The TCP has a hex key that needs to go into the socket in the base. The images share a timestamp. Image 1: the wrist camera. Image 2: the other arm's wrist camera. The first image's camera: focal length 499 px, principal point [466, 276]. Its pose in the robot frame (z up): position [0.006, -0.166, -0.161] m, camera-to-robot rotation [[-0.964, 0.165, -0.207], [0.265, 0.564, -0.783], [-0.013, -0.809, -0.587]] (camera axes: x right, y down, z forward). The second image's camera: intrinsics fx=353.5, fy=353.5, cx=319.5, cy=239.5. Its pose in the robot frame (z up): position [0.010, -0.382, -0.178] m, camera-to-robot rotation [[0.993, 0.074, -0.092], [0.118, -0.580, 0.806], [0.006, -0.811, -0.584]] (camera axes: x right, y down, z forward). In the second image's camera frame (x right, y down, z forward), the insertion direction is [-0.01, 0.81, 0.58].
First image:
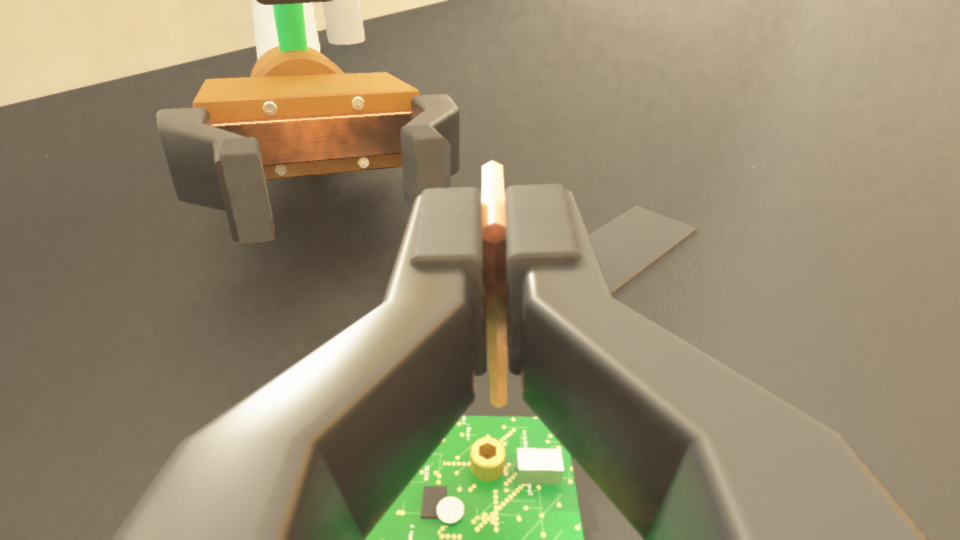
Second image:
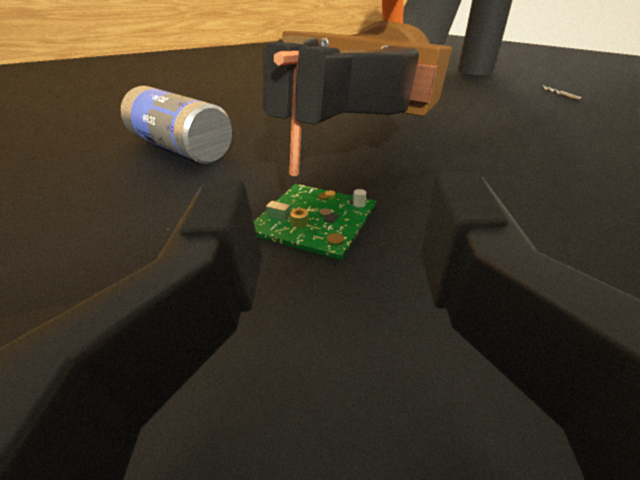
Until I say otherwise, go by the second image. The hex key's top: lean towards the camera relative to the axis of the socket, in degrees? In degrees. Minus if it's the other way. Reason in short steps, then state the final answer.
Tip at [294, 174]
20 mm back along its center line: [296, 130]
If it were straight, that would be at [292, 131]
The difference has a component of 1.1 px farther from the camera
At about 0.78 px/mm, that's 1.1 / 0.78 = 1.4 mm
Its top leans asin(1.4 / 20) = 4° that way, so its tip points closer to the camera
=> -4

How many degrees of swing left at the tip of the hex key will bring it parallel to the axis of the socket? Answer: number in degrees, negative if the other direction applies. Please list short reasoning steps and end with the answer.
Tip at [294, 174]
20 mm back along its center line: [296, 130]
If it were straight, that would be at [292, 131]
The difference has a component of 4.0 px right
At about 2.35 px/mm, that's 4.0 / 2.35 = 1.7 mm
Its top leans asin(1.7 / 20) = 5° that way, so its tip points left
=> -5

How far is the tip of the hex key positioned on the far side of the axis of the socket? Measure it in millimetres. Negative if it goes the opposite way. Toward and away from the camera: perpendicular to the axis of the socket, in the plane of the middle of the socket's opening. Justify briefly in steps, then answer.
The second image: tip at [294, 174], socket at [299, 212]
The first image: tip at [498, 400], socket at [487, 450]
Let g be the gap along the axis, d the offset away from the second image's camera, and s the offset to the right in the second image
s ≈ -1.8 mm
In the second image it looks 17.2 mm out along the axis: 0.85 g + 0.52 d = 17.2
In the first image it looks 10.7 mm out along the axis: 0.57 g - 0.72 d - 0.4 s = 10.7
Solving: g = 19.3 mm, d = 1.5 mm
=> +1.5
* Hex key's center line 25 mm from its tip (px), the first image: [496, 324]
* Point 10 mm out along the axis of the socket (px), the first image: [488, 425]
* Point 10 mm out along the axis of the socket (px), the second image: [298, 194]
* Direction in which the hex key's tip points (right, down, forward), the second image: [-0.09, 0.85, 0.52]
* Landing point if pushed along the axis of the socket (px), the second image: [295, 211]
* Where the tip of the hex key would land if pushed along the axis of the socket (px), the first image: [496, 452]

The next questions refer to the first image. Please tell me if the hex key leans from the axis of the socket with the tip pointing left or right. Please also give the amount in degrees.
2° right

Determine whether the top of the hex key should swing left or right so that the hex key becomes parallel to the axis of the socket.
Right
